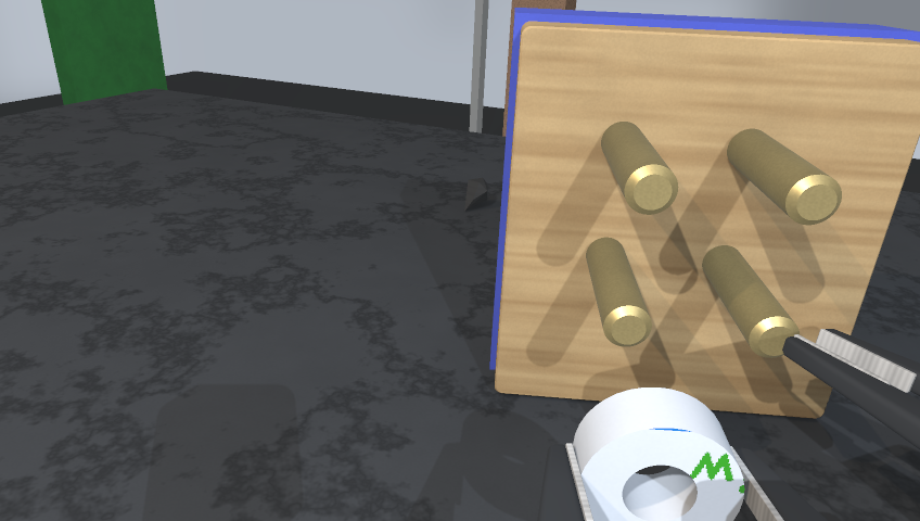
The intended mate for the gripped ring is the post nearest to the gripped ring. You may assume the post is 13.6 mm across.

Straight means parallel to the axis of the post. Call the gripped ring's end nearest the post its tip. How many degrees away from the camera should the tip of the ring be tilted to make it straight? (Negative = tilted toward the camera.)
-2°

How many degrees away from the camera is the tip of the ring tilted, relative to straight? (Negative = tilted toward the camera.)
2°

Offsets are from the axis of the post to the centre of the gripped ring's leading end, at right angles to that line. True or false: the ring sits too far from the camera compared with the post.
True
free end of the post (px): x=628, y=330
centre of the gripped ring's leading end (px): x=647, y=448
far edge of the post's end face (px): x=632, y=344
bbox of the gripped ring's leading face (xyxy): [572, 386, 724, 505]
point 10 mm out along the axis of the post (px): x=634, y=349
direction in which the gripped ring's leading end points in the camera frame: [0.09, -0.39, 0.91]

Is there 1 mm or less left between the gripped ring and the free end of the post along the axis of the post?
no
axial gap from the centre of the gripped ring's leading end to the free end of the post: 44 mm
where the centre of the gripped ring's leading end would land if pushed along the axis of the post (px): x=618, y=343
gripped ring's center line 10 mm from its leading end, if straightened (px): x=656, y=481
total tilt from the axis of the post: 2 deg
